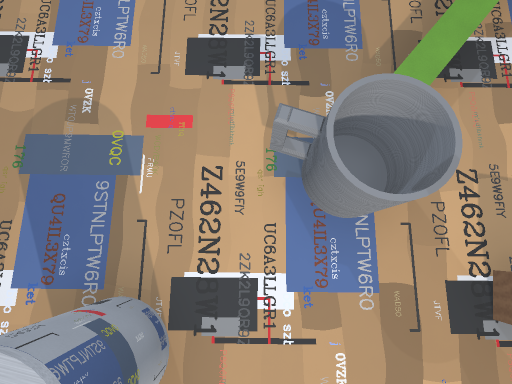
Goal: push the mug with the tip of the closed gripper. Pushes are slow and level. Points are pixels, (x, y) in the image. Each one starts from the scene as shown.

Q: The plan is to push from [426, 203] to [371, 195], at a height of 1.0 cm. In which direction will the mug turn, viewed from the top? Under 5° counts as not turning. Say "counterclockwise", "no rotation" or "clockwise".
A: clockwise

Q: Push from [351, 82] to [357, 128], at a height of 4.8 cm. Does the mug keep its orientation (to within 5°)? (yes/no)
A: yes

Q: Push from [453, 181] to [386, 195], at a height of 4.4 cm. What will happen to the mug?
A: It slides, and turns clockwise by about 25° (seen from above).

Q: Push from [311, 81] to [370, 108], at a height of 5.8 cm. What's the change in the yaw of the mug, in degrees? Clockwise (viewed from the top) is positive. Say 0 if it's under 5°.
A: 29
